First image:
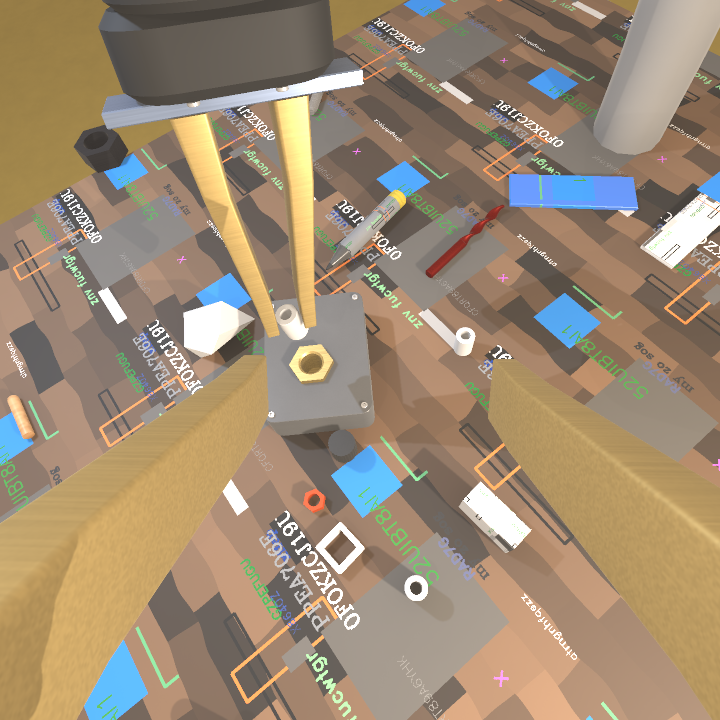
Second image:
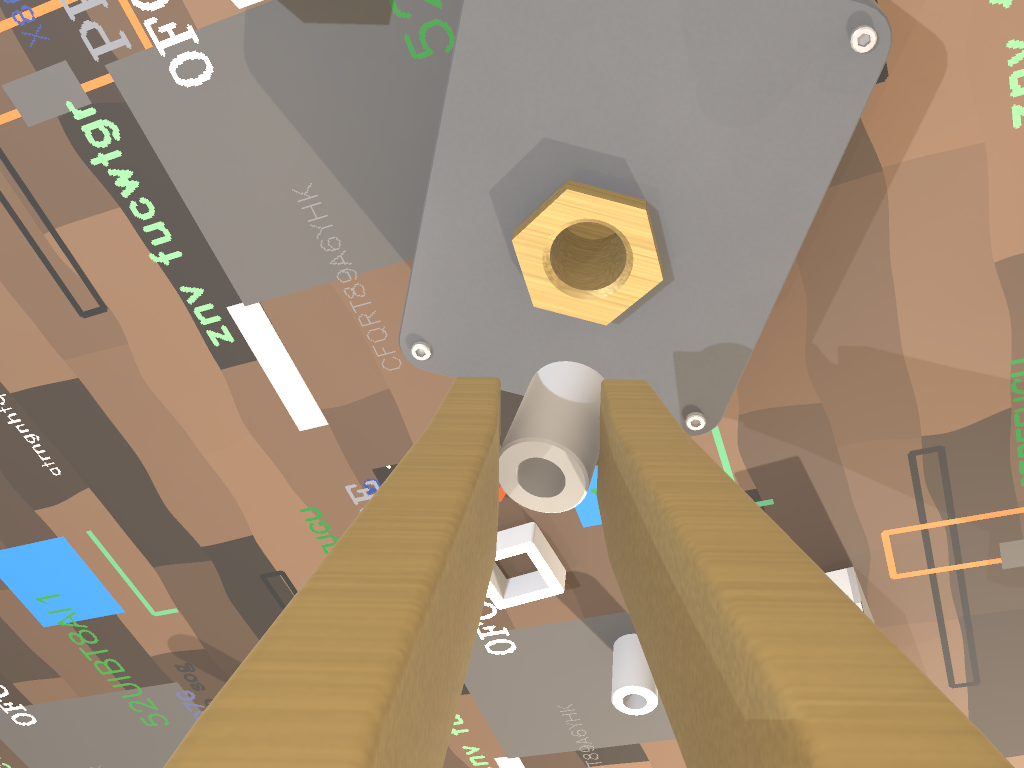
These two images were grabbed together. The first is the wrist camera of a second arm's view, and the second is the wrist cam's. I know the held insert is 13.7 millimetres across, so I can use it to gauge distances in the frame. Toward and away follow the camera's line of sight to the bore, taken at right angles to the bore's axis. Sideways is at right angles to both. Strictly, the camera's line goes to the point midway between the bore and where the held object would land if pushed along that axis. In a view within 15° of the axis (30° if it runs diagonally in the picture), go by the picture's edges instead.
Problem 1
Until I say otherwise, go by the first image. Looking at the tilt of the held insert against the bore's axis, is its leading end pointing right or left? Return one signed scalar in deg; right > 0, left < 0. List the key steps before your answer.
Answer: Leading end at x=297, y=329
10 mm back along its center line: x=291, y=322
If it were straight, that would be at x=294, y=321
The difference has a component of 2.6 px left
At about 1.72 px/mm, that's 2.6 / 1.72 = 1.5 mm
Its back end leans asin(1.5 / 10) = 9° that way, so its leading end points right
Final answer: 9
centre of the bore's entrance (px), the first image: x=311, y=362
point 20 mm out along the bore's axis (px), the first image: x=305, y=349
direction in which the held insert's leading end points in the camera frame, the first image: [0.23, 0.39, 0.89]
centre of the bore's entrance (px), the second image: x=587, y=260
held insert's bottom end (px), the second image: x=571, y=397
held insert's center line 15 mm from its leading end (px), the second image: x=548, y=456
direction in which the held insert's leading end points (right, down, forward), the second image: [0.26, -0.56, 0.79]
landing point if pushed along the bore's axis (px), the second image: x=586, y=260
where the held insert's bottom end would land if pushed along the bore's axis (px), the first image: x=310, y=362
